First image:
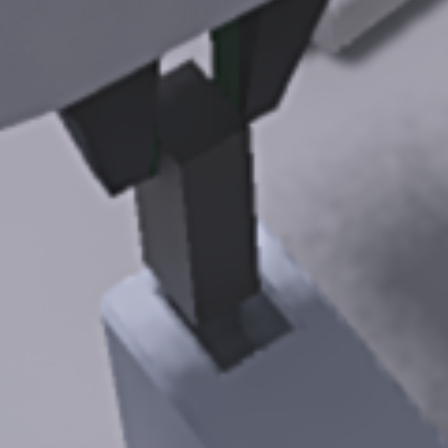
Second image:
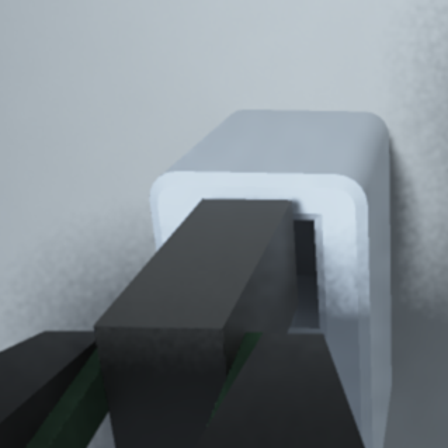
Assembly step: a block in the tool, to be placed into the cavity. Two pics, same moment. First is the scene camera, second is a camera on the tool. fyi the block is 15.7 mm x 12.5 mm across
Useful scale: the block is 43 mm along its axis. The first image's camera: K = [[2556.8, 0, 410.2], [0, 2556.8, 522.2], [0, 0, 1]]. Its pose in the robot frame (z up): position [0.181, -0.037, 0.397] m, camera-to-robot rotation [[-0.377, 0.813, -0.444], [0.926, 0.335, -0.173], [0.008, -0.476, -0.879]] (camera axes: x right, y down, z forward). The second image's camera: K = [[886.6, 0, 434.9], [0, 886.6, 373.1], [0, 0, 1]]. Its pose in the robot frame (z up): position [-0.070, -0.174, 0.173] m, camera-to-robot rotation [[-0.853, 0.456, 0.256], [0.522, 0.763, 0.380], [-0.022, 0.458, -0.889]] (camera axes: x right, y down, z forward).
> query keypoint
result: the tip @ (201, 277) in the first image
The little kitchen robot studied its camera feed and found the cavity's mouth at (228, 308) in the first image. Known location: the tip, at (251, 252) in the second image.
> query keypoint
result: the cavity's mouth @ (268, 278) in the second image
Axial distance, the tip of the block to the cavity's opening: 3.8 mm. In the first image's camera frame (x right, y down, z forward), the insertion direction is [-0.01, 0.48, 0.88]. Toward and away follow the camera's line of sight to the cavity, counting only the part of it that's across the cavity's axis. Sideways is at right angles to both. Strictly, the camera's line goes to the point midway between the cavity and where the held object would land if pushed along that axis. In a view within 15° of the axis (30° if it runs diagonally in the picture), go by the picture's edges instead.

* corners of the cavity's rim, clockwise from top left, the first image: (162, 293), (234, 251), (294, 324), (221, 367)
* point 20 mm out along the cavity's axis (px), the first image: (221, 238)
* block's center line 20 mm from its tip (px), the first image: (195, 204)
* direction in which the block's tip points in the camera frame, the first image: [-0.02, 0.48, 0.88]
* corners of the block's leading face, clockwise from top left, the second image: (202, 198), (292, 199), (298, 303), (214, 302)
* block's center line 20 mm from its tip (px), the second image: (220, 307)
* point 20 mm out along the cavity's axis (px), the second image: (239, 333)
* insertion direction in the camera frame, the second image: [0.02, -0.46, 0.89]
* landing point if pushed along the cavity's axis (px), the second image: (257, 243)
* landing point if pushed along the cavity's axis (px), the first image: (203, 290)

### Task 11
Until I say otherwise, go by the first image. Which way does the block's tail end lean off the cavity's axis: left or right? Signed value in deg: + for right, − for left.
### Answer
1

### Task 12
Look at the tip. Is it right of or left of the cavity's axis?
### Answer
left

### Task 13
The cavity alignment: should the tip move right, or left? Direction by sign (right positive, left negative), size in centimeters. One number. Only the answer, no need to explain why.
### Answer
0.37

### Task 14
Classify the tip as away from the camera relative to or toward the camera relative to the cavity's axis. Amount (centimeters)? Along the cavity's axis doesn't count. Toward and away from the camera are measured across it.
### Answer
0.41 cm away

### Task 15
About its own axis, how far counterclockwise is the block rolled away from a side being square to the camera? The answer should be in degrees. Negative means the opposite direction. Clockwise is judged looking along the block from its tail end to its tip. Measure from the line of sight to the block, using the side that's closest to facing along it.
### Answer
29
